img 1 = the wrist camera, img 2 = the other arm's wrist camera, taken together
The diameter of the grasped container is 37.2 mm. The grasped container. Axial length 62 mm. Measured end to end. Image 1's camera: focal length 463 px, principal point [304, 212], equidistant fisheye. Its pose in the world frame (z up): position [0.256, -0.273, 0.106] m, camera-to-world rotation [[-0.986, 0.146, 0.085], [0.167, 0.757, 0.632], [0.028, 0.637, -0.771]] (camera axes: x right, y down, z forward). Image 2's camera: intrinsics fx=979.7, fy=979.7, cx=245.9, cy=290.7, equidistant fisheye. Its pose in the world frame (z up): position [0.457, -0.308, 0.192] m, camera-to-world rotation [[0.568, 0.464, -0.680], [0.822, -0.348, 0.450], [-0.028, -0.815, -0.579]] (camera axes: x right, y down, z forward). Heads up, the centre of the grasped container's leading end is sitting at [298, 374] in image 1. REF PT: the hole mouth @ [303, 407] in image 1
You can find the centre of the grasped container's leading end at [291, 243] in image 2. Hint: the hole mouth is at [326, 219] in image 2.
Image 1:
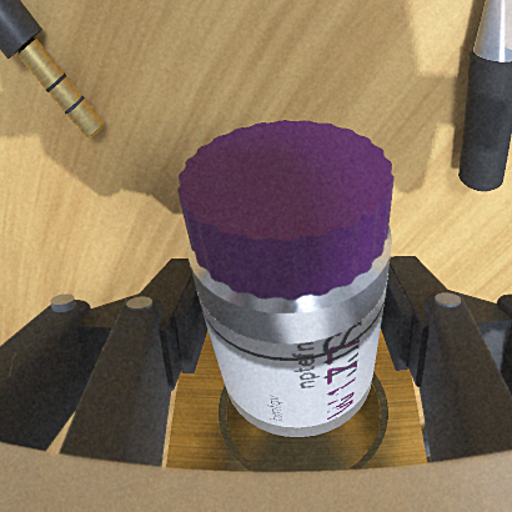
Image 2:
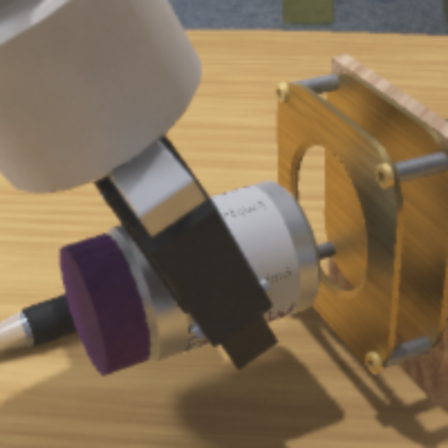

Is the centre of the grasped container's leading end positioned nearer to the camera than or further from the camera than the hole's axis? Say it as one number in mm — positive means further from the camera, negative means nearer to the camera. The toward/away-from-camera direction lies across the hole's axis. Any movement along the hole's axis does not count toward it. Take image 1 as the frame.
4
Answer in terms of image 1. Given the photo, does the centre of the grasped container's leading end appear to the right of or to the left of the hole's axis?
left
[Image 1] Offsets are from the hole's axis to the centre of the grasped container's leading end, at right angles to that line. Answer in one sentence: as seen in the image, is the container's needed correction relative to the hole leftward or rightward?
Its needed correction is rightward.
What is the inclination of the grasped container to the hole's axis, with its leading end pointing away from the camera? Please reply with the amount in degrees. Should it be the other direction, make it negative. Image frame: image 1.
-1.5
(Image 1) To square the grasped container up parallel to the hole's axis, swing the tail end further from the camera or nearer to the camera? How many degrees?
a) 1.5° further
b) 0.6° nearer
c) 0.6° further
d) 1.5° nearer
d
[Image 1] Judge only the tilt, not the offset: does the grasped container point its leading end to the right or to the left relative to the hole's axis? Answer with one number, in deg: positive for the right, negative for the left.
2.0
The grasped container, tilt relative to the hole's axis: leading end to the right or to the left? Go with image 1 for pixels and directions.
right
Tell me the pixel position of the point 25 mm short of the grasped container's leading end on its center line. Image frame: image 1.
[294, 313]
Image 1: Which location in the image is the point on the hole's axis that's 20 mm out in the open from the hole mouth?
[303, 370]
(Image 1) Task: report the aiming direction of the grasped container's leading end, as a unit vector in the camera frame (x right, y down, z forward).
[0.03, 0.79, 0.62]
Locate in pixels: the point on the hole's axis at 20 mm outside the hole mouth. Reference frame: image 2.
[262, 237]
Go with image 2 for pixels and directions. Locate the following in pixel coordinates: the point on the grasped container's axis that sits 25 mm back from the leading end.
[209, 269]
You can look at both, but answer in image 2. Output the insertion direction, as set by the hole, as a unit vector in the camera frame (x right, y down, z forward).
[0.91, -0.26, 0.32]
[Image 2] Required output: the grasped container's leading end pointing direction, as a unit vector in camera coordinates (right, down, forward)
[0.89, -0.30, 0.33]
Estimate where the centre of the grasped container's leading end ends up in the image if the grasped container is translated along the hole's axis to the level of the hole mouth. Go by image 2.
[328, 233]
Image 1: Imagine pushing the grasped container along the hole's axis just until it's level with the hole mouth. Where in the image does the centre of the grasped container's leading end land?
[298, 396]
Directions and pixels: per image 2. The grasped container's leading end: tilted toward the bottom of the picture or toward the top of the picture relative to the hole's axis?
up
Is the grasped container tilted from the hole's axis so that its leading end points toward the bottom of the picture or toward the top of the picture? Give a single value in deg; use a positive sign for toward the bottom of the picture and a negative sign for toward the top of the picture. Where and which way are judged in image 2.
-2.5
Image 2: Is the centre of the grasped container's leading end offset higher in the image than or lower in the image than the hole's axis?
lower
